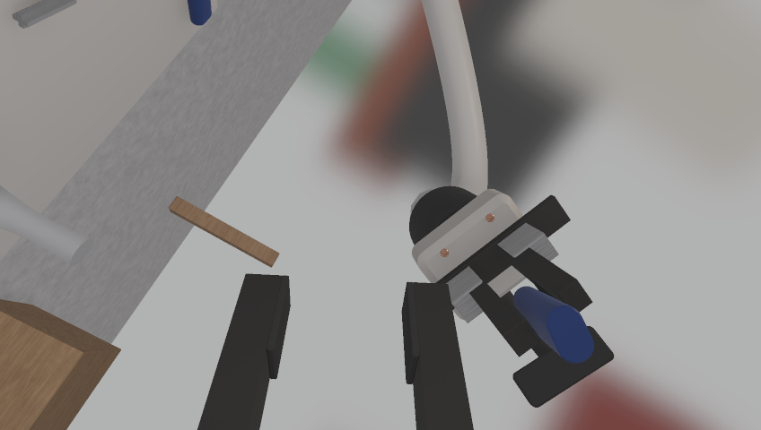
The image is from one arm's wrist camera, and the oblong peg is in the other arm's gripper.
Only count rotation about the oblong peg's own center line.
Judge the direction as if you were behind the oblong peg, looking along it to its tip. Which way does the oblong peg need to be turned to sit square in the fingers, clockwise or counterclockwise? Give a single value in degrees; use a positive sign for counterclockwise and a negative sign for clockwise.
-13
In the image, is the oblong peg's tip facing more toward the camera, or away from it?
toward
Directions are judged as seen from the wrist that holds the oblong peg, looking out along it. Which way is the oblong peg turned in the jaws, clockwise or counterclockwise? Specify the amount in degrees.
counterclockwise, 13°
